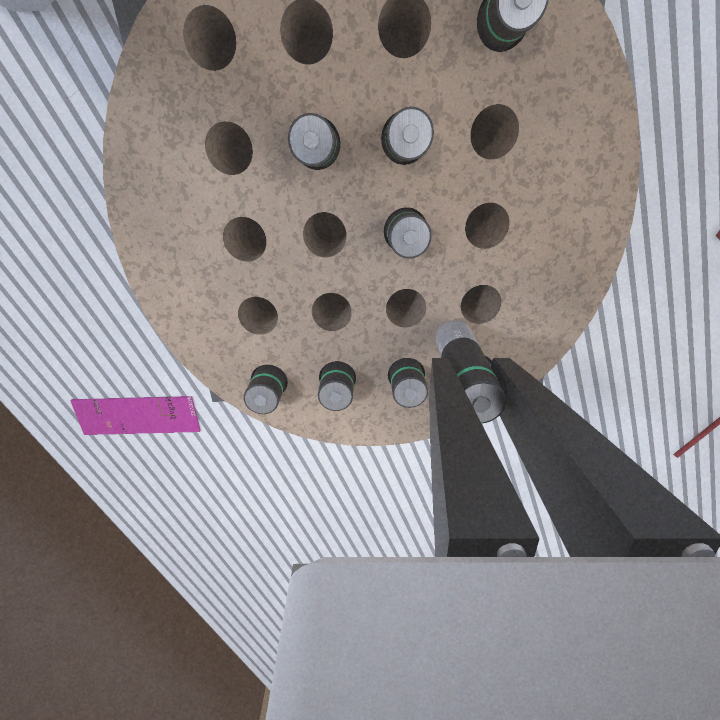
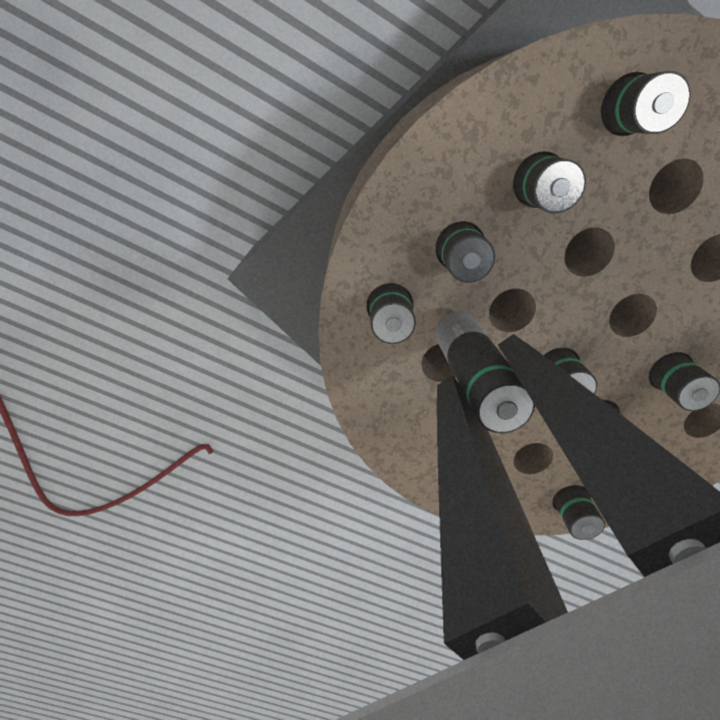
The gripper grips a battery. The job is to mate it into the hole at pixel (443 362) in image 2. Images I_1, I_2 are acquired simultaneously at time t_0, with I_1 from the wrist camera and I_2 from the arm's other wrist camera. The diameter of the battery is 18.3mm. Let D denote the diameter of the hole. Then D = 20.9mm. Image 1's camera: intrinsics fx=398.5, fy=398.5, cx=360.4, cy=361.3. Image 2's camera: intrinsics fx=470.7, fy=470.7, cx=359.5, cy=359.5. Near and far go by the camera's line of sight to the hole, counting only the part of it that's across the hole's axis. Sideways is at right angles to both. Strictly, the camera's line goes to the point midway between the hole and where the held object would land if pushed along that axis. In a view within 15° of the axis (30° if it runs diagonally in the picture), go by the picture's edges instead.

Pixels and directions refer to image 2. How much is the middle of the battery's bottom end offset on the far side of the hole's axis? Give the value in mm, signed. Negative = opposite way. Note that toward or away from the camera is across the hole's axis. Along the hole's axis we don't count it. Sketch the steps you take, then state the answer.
Image 2: leading end at (456, 330), hole at (443, 362)
Image 1: leading end at (453, 336), hole at (481, 304)
Let g be the gap along the axis, d the offset away from image 2's camera, and s the offset to the right in image 2
s ≈ 10.6 mm
In image 2 it looks -11.3 mm out along the axis: 0.49 g + 0.87 d - 0.04 s = -11.3
In image 1 it looks 3.4 mm out along the axis: 0.4 g - 0.47 d - 0.79 s = 3.4
Solving: g = 8.9 mm, d = -17.5 mm
Final answer: -17.5

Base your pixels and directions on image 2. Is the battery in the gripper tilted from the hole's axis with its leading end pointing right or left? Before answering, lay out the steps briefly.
Leading end at (456, 330)
50 mm back along its center line: (491, 386)
If it were straight, that would be at (484, 390)
The difference has a component of 8.0 px right
At about 3.04 px/mm, that's 8.0 / 3.04 = 2.6 mm
Its tail end leans asin(2.6 / 50) = 3° that way, so its leading end points left
Final answer: left
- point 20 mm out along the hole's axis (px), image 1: (492, 317)
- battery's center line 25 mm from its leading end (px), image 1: (461, 357)
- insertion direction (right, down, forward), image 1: [0.00, -0.43, 0.90]
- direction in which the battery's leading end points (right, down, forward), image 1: [0.05, -0.43, 0.90]
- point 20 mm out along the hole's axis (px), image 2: (451, 384)
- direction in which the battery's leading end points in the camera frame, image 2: [-0.05, -0.43, 0.90]
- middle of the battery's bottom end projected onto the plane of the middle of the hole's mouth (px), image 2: (452, 322)
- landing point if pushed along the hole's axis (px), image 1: (449, 330)

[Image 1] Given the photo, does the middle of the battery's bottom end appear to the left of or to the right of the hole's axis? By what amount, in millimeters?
14.6 mm left

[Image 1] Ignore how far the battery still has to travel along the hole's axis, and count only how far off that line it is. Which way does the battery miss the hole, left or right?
left
